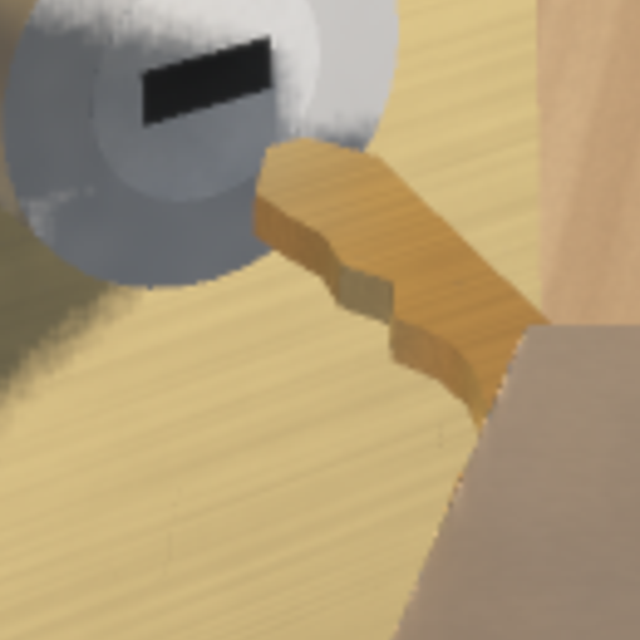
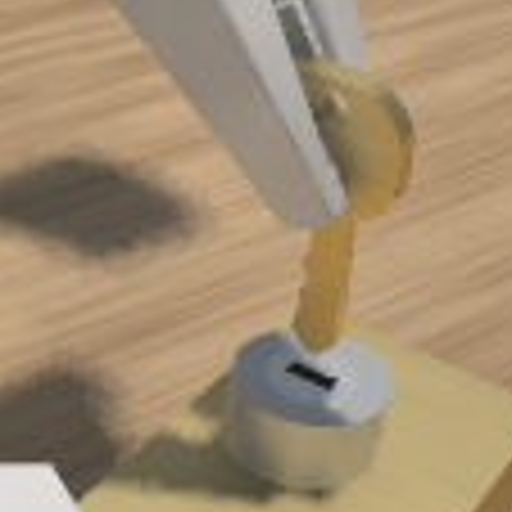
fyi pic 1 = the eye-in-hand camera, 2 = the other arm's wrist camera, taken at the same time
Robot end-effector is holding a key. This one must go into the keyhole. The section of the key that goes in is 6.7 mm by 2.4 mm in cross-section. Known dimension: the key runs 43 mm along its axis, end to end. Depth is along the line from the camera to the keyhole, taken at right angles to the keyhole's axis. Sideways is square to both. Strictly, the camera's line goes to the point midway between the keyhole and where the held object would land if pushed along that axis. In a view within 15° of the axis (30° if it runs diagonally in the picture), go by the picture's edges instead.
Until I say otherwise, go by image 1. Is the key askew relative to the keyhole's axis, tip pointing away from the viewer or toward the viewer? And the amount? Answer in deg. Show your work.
If it were straight, the key would be seen about 39° from end-on
It's seen about 45° from end-on
Its back end leans 45 - 39 = 6° away from the viewer, so its tip points toward the viewer
Final answer: 6 degrees toward
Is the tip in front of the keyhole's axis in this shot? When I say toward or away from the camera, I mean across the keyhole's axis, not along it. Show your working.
Image 1: tip at (284, 163), keyhole at (207, 80)
Image 2: tip at (315, 347), keyhole at (311, 375)
Let g be the gap along the axis, d the offset away from image 1's camera, and s the offset downward in image 1
s ≈ 1.0 mm
In image 1 it looks 5.4 mm out along the axis: 0.6 g + 0.8 d = 5.4
In image 2 it looks 3.8 mm out along the axis: 0.81 g - 0.55 d - 0.22 s = 3.8
Solving: g = 6.3 mm, d = 2.0 mm
Final answer: no
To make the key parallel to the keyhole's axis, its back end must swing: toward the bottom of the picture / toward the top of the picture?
up
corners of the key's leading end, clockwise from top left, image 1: (267, 147), (303, 137), (301, 178), (264, 189)
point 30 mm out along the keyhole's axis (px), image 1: (548, 330)
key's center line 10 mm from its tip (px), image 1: (392, 271)
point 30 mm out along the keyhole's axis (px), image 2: (345, 187)
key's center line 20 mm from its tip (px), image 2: (327, 230)
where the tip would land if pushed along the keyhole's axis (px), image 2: (308, 384)
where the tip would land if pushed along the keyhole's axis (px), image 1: (220, 115)
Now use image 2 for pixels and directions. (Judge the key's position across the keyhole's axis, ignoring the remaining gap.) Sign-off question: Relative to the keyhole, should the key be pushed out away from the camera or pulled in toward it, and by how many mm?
Out away from the camera, 2.2 mm
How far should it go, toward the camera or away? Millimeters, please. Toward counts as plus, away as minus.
-2.2 mm
